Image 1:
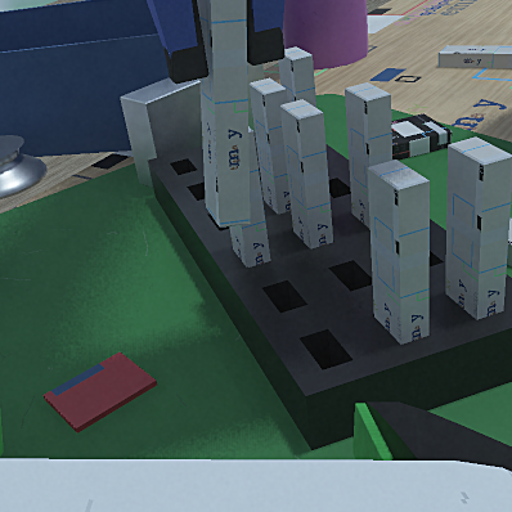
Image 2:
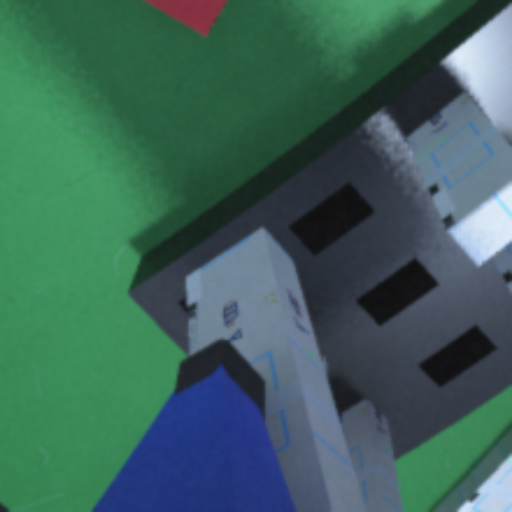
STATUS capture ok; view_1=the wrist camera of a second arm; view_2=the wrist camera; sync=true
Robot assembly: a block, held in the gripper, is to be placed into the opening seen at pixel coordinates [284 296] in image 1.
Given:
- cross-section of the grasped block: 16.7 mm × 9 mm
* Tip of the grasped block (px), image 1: [227, 216]
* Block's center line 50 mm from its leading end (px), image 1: [221, 37]
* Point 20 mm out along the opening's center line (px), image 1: [277, 244]
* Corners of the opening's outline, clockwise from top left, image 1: [261, 287], [287, 279], [308, 304], [280, 313]
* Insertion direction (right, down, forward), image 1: [0.16, 0.84, 0.52]
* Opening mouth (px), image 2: [331, 219]
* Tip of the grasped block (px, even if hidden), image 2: [239, 268]
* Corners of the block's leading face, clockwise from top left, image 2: [189, 276], [262, 228], [289, 259], [217, 305]
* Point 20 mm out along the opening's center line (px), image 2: [336, 257]
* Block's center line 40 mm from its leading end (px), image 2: [263, 410]
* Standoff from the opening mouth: 40 mm
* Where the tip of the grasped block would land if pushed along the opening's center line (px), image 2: [248, 189]
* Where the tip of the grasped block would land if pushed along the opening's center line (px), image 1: [245, 325]

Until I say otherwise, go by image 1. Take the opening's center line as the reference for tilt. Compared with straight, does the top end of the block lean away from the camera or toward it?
away

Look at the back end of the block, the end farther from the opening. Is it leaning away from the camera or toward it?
Away

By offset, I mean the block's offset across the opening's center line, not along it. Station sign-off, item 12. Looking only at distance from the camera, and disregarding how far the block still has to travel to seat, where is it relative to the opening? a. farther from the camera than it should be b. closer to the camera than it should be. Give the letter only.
b

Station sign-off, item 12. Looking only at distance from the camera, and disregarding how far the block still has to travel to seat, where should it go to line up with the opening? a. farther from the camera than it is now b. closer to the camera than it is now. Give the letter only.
a

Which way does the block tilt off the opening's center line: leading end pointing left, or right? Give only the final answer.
Left
